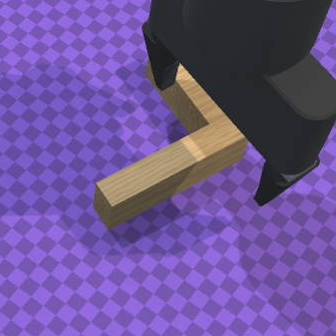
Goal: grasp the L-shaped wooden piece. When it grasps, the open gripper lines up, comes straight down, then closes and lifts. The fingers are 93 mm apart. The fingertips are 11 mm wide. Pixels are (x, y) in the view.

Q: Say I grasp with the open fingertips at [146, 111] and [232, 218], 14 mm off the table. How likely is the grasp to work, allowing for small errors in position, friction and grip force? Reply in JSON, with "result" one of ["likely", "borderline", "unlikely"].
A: {"result": "likely"}
